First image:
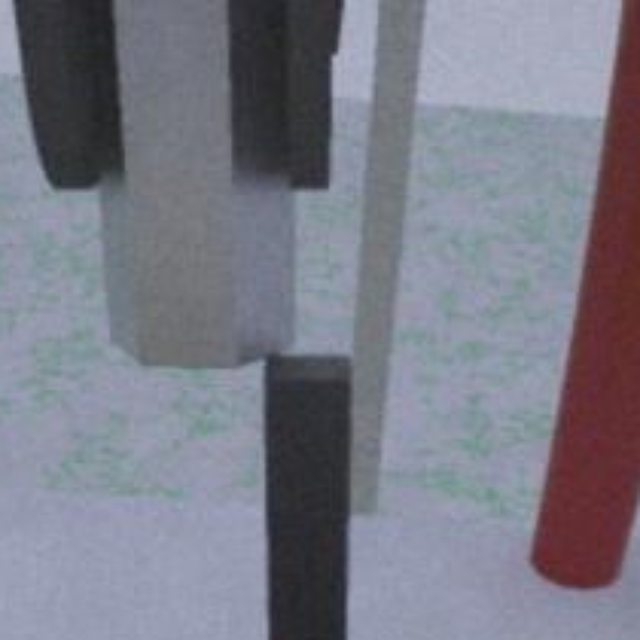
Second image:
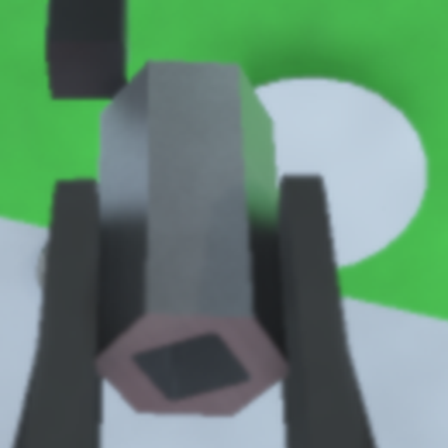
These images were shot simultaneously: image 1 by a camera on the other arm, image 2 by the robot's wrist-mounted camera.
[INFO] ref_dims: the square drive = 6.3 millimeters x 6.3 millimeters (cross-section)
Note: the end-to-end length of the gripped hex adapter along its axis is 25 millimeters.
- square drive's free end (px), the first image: (307, 366)
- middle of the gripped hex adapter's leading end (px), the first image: (202, 347)
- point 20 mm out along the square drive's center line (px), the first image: (308, 52)
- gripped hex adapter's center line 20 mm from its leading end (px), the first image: (189, 46)
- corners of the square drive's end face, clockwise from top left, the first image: (265, 355), (350, 355), (352, 378), (262, 378)
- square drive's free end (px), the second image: (86, 71)
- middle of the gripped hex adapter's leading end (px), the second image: (187, 114)
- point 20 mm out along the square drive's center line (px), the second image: (76, 266)
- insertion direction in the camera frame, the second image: [-0.01, -0.75, 0.66]
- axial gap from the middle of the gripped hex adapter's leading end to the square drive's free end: 0.2 mm
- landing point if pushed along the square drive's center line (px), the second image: (187, 112)
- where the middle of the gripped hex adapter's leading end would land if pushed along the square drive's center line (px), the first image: (202, 349)
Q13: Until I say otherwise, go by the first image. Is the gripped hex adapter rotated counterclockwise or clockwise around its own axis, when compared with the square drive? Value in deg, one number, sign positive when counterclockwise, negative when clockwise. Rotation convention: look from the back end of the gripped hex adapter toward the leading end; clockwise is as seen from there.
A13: 25
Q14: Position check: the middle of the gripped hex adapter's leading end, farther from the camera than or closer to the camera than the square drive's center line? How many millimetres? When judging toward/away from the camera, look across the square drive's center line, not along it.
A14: farther, 5.2 mm
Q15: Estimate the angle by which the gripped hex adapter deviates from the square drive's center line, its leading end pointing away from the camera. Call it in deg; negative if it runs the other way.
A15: 0
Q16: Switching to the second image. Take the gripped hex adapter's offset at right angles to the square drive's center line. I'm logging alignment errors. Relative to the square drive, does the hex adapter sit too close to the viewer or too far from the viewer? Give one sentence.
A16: It sits too far from the viewer.
